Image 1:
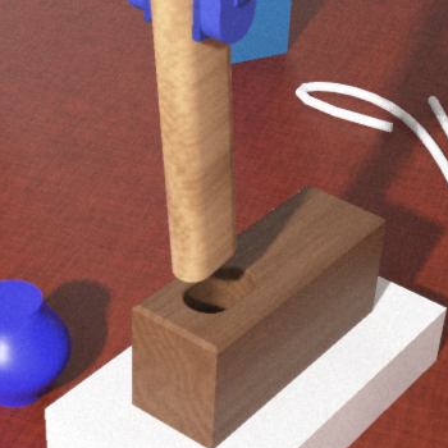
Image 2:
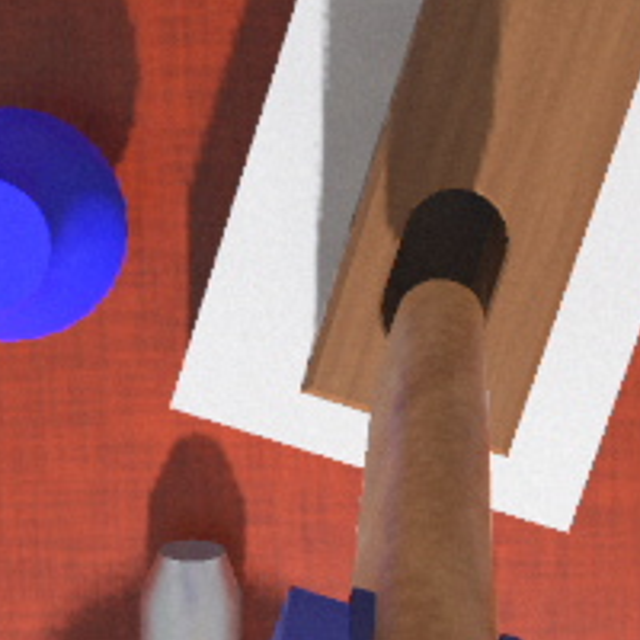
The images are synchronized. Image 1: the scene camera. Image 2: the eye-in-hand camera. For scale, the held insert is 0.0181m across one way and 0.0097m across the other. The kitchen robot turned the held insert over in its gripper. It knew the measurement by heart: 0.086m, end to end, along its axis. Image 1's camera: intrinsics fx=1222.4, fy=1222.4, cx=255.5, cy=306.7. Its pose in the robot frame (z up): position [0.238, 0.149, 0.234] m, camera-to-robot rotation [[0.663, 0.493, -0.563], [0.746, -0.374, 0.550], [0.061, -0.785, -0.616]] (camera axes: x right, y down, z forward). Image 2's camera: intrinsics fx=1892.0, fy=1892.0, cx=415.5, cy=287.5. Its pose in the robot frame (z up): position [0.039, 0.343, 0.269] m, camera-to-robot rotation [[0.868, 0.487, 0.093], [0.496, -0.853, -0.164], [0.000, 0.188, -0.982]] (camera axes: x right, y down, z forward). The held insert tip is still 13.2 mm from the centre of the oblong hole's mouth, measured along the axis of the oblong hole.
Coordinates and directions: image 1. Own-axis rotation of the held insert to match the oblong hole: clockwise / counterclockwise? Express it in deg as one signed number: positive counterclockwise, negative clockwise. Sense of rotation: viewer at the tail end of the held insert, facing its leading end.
0.2
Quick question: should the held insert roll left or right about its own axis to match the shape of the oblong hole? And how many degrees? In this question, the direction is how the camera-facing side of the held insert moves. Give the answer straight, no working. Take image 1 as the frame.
0.2° right
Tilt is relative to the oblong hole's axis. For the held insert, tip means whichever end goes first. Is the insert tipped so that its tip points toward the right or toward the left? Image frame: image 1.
Its tip points toward the right.
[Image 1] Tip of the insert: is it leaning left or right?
Right.
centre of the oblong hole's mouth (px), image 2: (444, 275)
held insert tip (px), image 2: (427, 354)
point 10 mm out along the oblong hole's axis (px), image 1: (221, 255)
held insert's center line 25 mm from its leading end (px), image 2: (424, 450)
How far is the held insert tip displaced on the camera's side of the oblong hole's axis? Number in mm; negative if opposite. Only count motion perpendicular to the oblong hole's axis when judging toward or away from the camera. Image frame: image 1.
5.5
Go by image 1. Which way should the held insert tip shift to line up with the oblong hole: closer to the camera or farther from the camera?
farther
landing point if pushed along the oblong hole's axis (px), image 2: (427, 329)
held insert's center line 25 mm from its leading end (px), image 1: (200, 175)
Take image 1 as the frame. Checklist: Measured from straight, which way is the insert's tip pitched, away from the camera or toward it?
The tip is pitched 8.2° away from the camera.
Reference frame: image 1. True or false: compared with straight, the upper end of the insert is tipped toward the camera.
True
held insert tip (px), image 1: (204, 257)
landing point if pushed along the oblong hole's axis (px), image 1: (202, 301)
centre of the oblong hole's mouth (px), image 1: (219, 288)
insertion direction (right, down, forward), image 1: [-0.06, 0.79, 0.62]
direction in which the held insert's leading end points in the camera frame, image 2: [0.02, -0.34, 0.94]
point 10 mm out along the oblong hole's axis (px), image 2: (445, 291)
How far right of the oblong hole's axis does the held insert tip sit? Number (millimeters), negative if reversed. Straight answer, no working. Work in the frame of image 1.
-4.0
